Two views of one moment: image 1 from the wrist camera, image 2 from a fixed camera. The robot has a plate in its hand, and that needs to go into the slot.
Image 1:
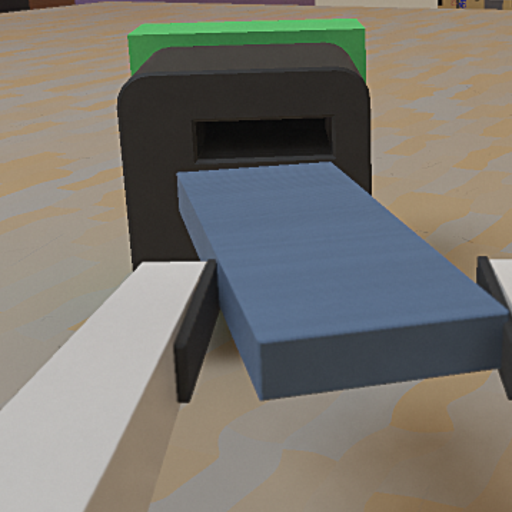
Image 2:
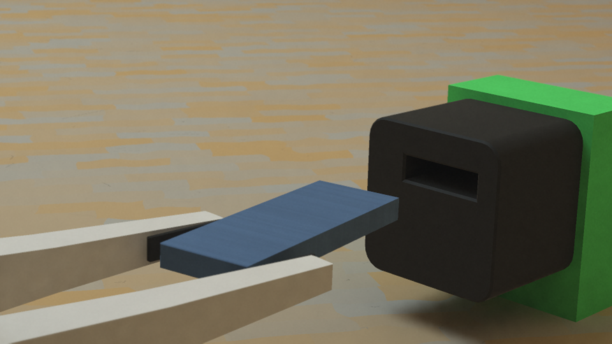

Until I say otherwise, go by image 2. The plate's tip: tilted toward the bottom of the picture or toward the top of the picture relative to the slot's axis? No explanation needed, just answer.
Up

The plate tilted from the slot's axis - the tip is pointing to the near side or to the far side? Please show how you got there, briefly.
If it were straight, the plate would be seen about 44° from end-on
It's seen about 34° from end-on
Its back end leans 44 - 34 = 10° to the near side, so its tip points to the far side
=> Far side

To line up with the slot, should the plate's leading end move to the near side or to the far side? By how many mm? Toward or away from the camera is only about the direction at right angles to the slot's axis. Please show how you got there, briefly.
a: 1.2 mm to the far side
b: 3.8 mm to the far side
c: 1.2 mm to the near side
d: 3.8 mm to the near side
Tip at (358, 199), slot at (439, 177)
Gap along the axis ≈ 32.2 mm
Pushed straight in, it lands at (435, 177)
Its miss has a component of 3.4 px to the far side
Scale that way ≈ 2.73 px/mm
Offset = 3.4 / 2.73 = 1.2 mm
=> c
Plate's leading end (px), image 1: (255, 185)
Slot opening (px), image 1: (264, 139)
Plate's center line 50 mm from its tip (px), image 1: (339, 293)
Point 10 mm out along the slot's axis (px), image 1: (264, 151)
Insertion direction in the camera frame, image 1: [-0.08, -0.32, 0.95]
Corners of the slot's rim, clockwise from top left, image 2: (404, 155), (476, 174), (475, 199), (403, 179)
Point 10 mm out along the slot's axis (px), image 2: (416, 183)
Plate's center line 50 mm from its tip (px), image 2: (247, 247)
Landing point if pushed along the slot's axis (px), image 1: (258, 142)
